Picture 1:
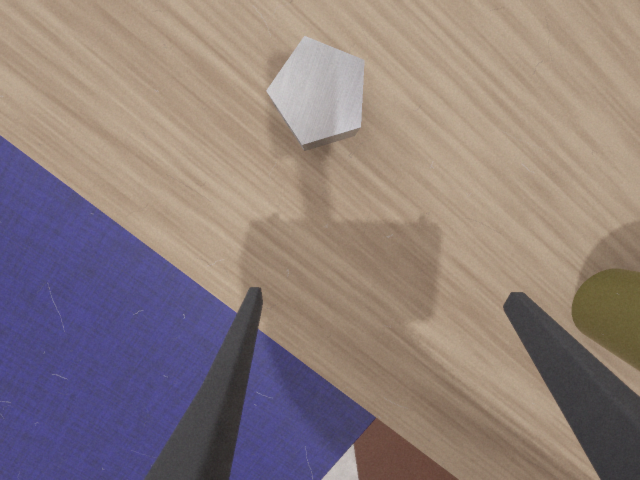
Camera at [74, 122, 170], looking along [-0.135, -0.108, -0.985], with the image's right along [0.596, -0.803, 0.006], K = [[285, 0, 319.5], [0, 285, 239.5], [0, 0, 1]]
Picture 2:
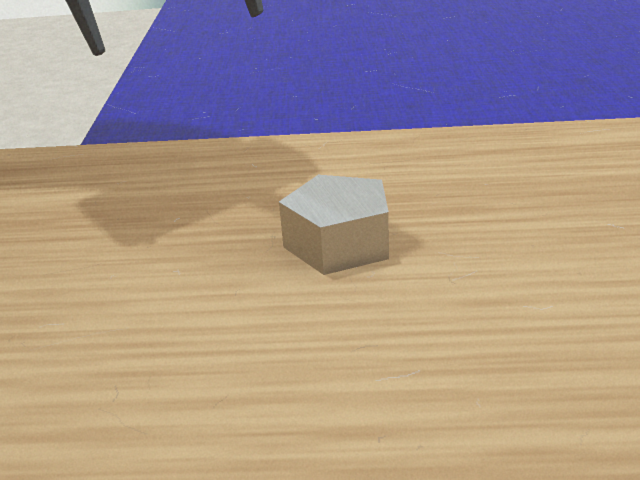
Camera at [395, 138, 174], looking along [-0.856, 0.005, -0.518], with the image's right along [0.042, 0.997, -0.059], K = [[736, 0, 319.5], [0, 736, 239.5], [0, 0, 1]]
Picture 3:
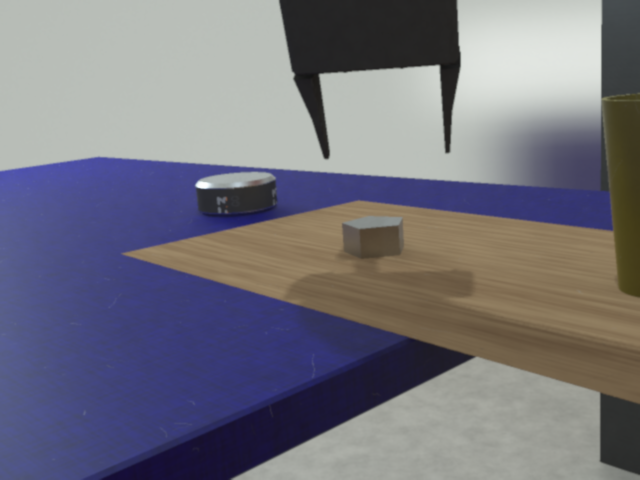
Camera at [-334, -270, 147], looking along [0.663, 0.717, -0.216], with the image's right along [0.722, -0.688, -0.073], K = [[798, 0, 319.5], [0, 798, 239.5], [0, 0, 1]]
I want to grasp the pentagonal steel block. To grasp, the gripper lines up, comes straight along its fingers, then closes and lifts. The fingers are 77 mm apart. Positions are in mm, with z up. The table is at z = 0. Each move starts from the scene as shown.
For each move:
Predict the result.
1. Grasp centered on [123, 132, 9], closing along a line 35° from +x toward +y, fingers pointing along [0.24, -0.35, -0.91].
It's held firmly, and lifts cleanly.
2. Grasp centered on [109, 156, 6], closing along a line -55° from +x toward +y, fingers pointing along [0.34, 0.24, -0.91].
It's held firmly, and lifts cleanly.
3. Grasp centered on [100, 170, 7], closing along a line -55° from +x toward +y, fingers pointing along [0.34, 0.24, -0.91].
A finger hits the pentagonal steel block on the way in.
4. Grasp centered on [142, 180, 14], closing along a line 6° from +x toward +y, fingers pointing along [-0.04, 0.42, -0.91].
A finger hits the pentagonal steel block on the way in.
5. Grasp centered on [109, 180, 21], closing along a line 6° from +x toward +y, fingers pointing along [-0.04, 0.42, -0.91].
The fingers miss it, and close on air.
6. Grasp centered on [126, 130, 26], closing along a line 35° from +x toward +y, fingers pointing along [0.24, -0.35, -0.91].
The fingers miss it, and close on air.
